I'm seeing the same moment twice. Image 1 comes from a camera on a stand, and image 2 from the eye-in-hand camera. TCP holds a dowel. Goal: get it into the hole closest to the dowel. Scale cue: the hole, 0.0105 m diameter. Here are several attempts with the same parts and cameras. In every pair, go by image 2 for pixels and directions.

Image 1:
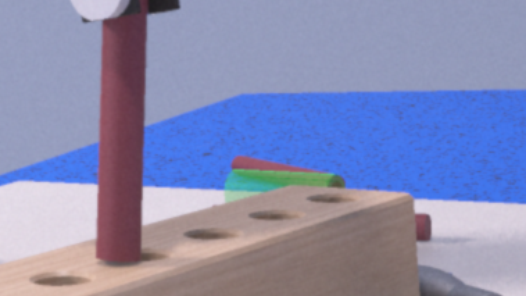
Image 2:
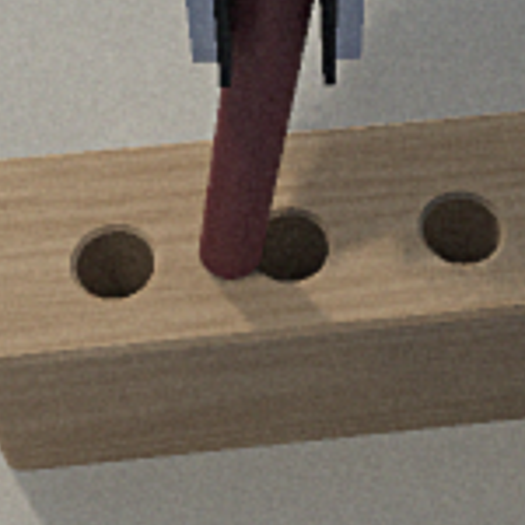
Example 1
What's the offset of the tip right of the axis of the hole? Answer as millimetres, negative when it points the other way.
-8.0

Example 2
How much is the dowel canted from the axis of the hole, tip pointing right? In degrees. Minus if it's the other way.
-8
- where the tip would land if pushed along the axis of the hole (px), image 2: [230, 255]
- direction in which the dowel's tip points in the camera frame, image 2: [-0.12, 0.58, 0.80]

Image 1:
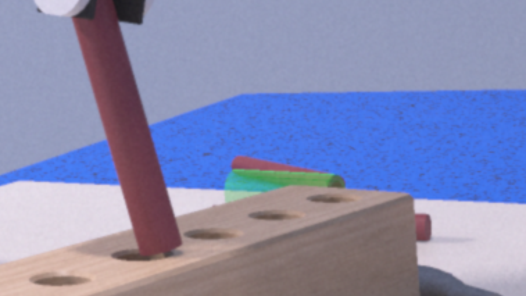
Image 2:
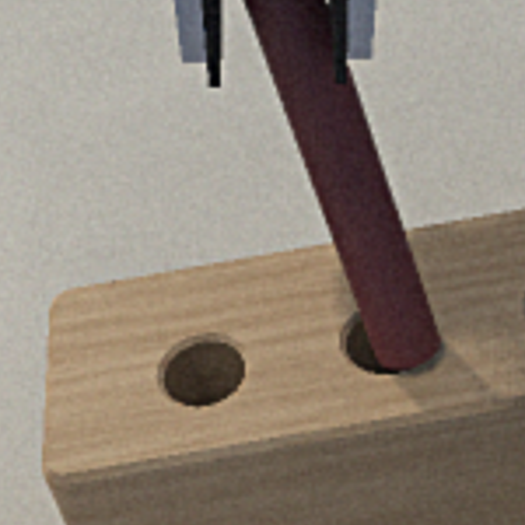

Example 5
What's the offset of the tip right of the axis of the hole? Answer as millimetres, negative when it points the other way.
2.5

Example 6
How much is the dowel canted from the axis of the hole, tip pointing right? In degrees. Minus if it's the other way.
8

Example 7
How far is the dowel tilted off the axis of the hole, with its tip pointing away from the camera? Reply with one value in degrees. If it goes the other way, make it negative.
-9
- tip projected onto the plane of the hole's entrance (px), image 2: [408, 351]
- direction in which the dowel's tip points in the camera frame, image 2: [0.30, 0.81, 0.51]

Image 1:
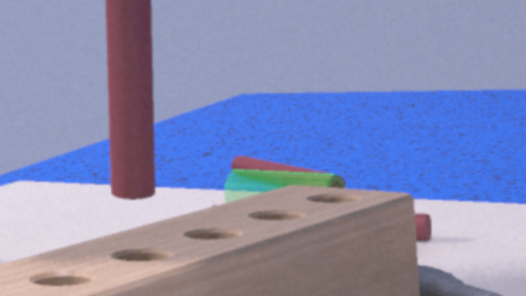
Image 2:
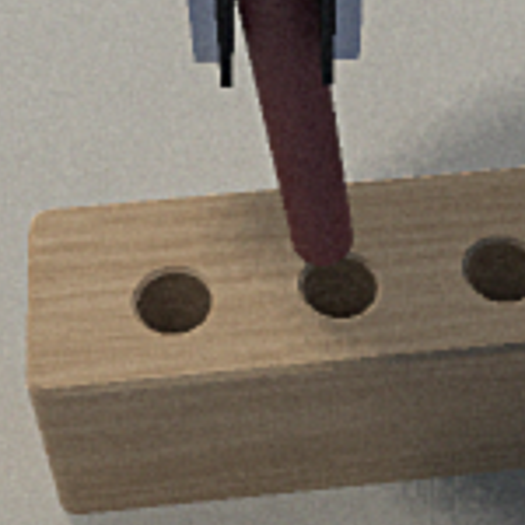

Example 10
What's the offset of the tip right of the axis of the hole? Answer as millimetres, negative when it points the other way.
-2.5

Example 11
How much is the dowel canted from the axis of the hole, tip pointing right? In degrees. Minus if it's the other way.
5

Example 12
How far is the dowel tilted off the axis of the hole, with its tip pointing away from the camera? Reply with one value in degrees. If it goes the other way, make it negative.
9
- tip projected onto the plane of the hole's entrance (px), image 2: [322, 291]
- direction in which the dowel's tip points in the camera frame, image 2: [0.11, 0.54, 0.83]

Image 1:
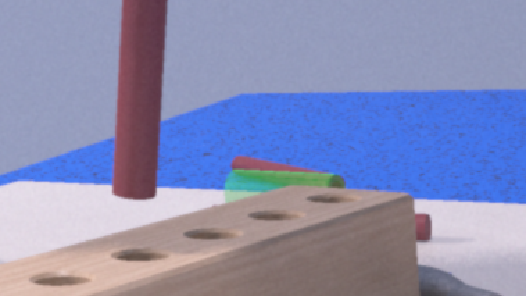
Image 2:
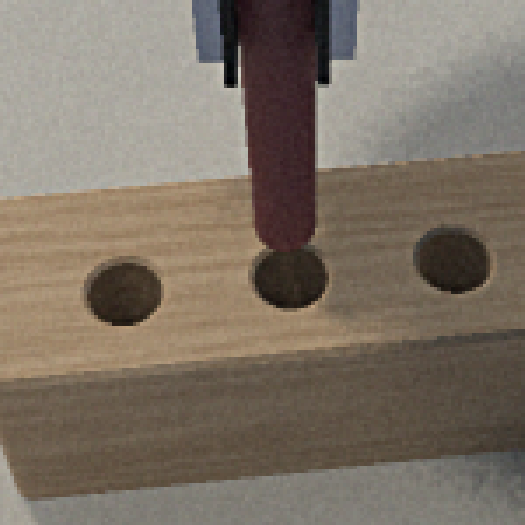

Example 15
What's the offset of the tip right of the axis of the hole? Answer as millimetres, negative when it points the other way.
-0.6

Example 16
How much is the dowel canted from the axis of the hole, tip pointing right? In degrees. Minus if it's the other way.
0

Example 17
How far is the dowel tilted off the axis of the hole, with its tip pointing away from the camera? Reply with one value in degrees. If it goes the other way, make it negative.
9
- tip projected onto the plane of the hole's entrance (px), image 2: [286, 272]
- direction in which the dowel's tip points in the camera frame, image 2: [0.02, 0.50, 0.86]

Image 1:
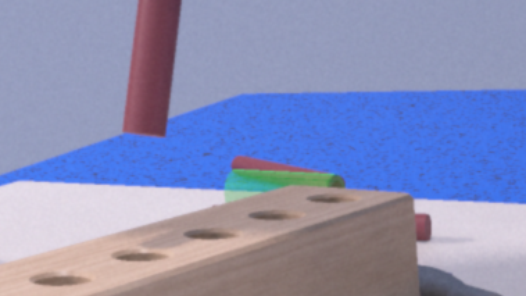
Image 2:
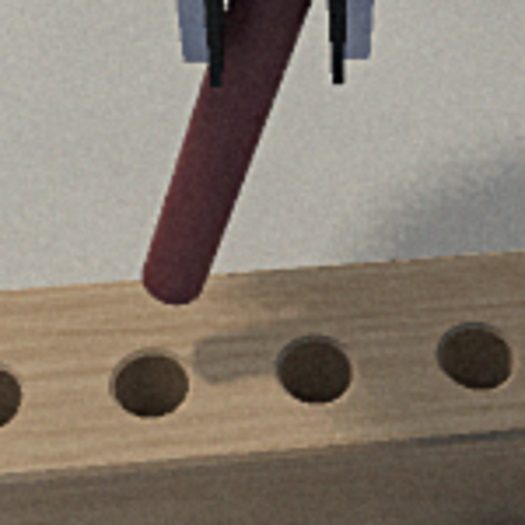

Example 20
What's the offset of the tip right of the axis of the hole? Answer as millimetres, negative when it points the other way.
4.2

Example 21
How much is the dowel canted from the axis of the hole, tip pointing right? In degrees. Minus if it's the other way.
-14

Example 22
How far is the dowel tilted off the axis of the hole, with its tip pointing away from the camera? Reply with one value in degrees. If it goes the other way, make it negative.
3
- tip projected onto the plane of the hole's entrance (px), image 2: [180, 374]
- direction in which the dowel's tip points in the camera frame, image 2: [-0.26, 0.65, 0.72]
